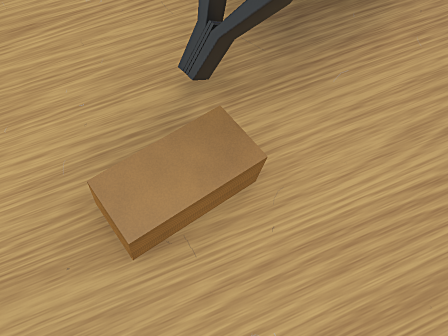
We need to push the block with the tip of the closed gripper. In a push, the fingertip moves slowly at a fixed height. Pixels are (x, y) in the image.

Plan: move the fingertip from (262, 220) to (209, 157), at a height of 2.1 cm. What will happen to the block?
It slides, and turns counterclockwise by about 30° (seen from above).
